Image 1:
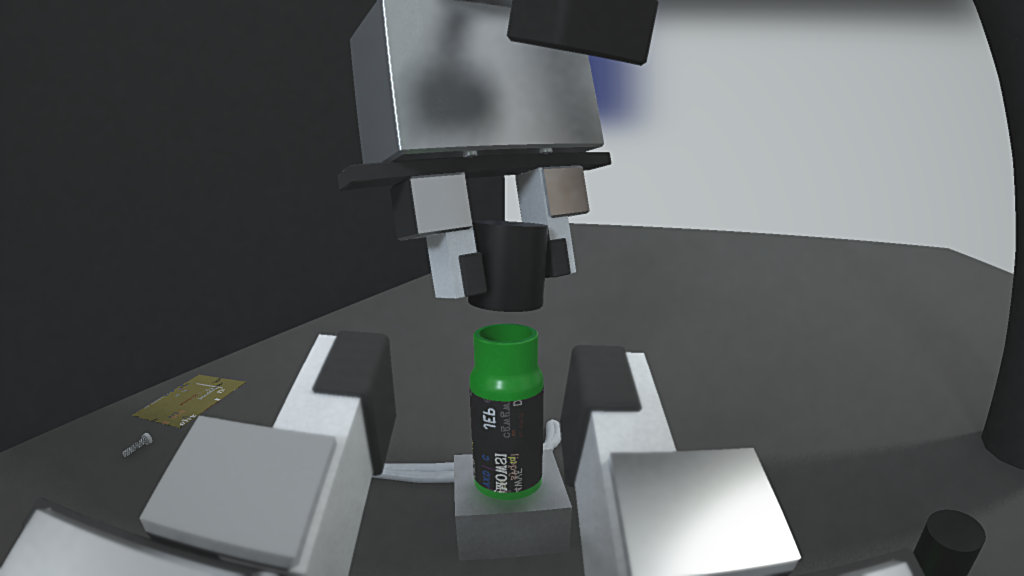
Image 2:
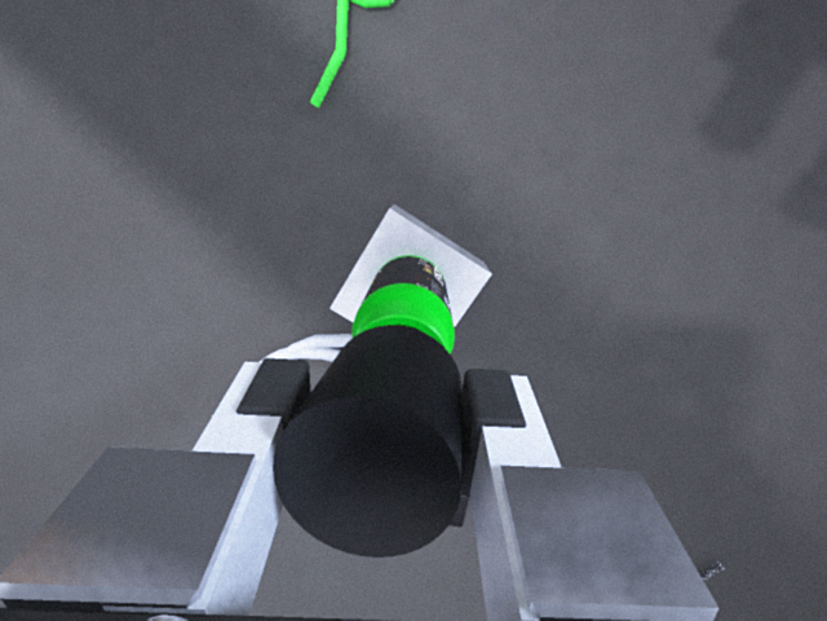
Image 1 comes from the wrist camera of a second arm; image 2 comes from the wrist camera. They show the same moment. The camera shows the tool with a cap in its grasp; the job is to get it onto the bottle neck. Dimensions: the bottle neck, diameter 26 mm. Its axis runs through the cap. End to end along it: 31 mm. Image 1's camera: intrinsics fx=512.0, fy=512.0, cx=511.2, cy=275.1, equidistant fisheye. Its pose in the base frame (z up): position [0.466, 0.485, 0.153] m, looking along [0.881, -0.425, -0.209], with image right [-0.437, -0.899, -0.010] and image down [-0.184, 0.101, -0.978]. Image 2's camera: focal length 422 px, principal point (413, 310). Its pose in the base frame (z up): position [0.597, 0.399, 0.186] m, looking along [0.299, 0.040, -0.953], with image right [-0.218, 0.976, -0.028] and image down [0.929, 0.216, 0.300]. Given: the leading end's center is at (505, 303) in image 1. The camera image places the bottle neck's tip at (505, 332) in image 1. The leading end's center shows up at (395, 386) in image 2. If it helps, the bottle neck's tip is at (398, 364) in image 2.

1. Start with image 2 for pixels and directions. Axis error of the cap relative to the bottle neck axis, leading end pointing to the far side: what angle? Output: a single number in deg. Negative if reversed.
-1
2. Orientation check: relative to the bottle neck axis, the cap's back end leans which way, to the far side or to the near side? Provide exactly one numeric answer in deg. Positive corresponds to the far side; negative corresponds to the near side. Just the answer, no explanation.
1
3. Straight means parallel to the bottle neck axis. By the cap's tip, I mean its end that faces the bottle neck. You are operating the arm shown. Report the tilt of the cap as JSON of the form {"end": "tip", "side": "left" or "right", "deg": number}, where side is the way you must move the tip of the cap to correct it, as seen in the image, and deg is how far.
{"end": "tip", "side": "left", "deg": 5}
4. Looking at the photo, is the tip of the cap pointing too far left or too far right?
It's pointing too far right.
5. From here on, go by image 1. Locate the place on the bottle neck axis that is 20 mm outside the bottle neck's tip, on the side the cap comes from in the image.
(505, 284)
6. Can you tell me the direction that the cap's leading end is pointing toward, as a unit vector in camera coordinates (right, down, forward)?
[-0.05, 0.99, 0.16]
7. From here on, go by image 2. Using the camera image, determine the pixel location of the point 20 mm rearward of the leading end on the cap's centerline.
(378, 438)
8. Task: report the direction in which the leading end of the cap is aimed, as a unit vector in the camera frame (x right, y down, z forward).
[0.11, -0.30, 0.95]
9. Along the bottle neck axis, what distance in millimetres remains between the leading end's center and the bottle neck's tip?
12 mm
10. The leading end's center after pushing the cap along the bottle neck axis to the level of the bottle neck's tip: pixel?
(398, 363)
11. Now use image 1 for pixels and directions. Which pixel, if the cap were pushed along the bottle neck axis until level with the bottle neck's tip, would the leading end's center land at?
(505, 332)
